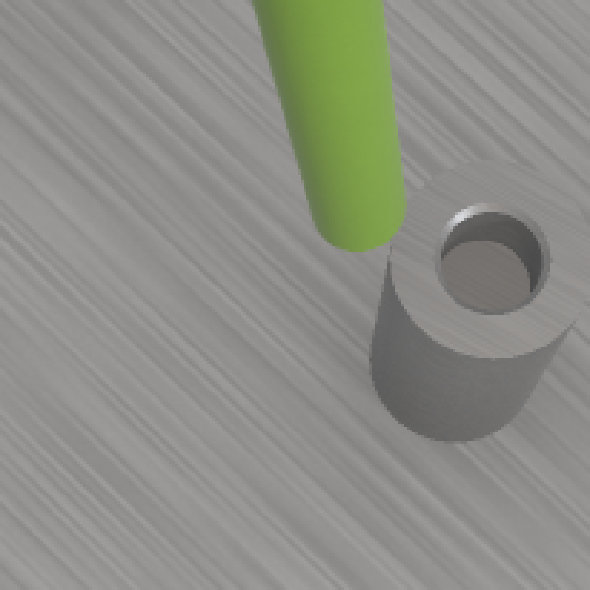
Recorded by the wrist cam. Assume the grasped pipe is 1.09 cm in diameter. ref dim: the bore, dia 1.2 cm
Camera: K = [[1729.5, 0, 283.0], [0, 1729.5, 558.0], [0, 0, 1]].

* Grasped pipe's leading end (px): (358, 206)
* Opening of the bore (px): (492, 258)
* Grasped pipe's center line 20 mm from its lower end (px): (345, 139)
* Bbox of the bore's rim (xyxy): [441, 210, 543, 308]
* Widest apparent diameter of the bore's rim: 102 px
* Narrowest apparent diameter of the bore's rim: 98 px
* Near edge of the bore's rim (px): (480, 306)
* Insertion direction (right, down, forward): [0.00, 0.14, 0.99]
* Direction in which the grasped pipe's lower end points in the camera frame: [0.11, 0.14, 0.98]
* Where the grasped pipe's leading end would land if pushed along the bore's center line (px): (356, 218)
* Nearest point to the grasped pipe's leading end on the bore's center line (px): (496, 247)
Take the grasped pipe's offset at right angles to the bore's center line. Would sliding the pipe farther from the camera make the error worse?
Yes
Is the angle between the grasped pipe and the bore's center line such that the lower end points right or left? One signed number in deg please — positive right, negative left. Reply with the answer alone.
6
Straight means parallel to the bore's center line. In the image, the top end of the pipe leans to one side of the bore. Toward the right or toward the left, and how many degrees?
Toward the left, 6°
